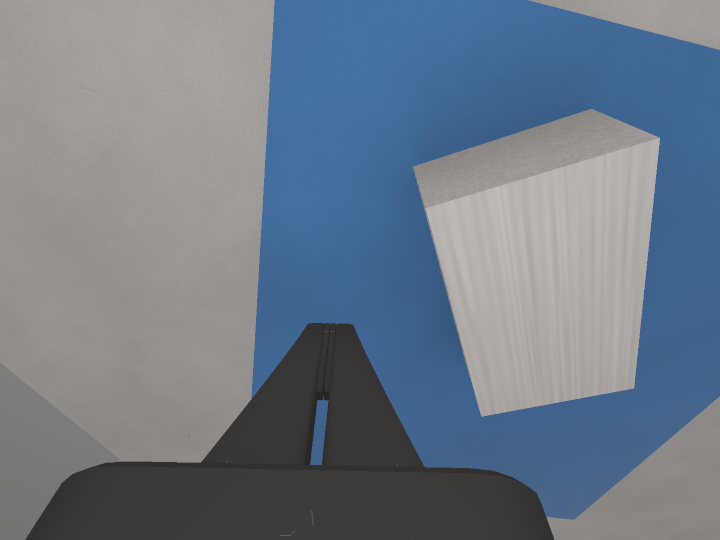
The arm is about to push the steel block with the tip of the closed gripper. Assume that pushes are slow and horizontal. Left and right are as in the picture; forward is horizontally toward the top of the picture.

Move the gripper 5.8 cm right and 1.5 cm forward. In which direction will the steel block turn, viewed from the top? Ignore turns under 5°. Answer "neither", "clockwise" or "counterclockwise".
neither

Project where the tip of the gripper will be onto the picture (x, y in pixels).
(504, 296)

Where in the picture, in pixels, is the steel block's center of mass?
(529, 283)

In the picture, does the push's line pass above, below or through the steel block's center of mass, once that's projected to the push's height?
Through it
